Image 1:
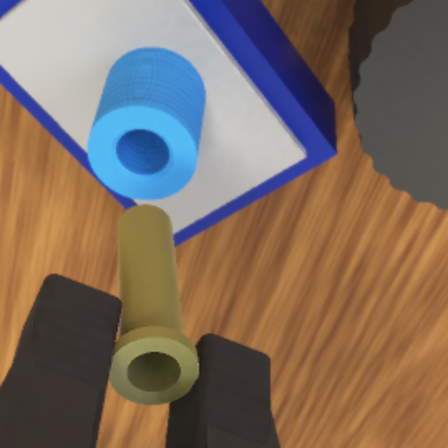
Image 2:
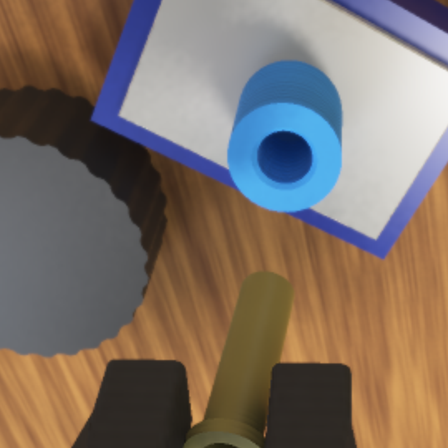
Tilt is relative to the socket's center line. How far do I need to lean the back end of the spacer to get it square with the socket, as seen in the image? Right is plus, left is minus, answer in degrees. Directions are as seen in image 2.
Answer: 5°
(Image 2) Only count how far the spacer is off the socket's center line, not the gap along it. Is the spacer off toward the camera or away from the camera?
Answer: away from the camera
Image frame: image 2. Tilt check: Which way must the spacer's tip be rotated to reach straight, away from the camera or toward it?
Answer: The tip must be rotated 10° away from the camera.
